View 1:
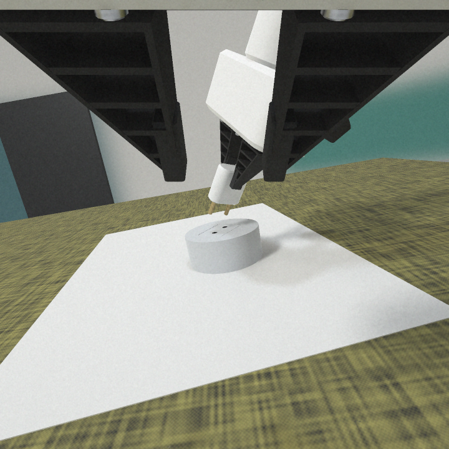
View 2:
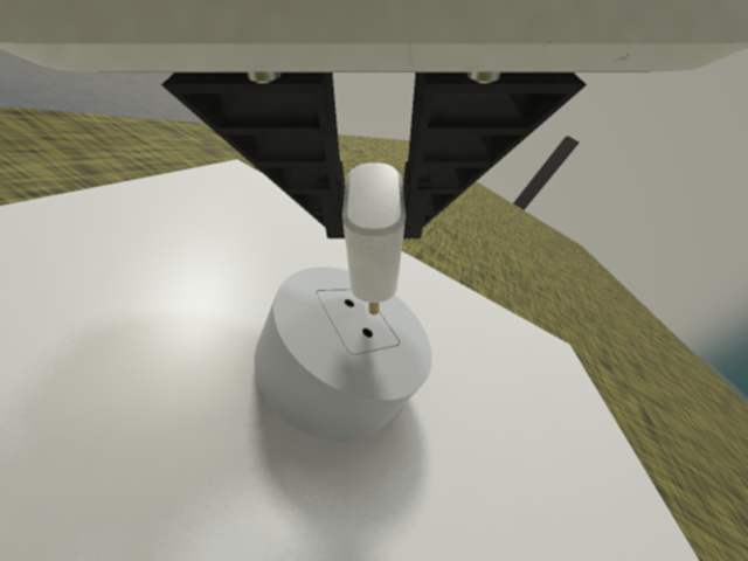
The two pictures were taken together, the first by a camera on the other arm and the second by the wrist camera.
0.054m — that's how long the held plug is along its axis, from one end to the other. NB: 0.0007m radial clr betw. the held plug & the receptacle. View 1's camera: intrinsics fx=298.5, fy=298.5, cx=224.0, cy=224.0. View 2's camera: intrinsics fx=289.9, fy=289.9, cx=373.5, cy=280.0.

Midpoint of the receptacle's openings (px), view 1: (219, 229)
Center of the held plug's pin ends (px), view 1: (217, 214)
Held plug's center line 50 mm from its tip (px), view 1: (233, 171)
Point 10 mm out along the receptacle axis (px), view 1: (218, 220)
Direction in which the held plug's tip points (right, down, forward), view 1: [-0.32, 0.81, 0.49]
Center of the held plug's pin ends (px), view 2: (373, 292)
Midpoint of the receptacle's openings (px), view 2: (358, 317)
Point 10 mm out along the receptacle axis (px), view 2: (367, 302)
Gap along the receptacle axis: 17.2 mm
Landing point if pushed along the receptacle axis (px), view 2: (357, 318)
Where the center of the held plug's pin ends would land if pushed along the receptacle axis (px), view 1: (220, 229)
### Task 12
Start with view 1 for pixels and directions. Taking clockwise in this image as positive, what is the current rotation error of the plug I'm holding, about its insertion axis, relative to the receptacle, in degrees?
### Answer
+28.7°
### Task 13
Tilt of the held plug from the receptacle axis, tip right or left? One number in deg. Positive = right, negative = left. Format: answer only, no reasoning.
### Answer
-26.7
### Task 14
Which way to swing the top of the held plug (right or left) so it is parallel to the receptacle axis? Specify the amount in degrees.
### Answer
Left, 26.7 deg
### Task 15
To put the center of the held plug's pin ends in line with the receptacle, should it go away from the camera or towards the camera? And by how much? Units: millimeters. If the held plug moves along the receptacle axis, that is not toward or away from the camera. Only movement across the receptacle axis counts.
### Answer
Towards, 0.2 mm
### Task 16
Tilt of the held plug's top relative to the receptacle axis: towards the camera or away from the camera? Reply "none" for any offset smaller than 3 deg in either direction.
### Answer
Towards
